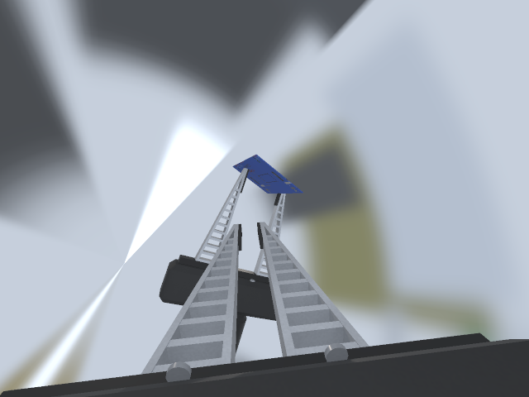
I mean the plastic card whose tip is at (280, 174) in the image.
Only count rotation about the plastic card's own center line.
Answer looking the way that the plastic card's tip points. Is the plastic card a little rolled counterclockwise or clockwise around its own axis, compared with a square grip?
counterclockwise
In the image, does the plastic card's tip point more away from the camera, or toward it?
toward
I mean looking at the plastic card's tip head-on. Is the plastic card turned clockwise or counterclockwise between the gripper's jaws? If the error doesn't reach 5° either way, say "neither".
clockwise
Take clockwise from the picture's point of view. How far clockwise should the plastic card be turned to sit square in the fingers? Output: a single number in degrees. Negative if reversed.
-17
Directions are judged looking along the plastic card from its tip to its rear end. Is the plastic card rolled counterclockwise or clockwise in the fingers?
clockwise
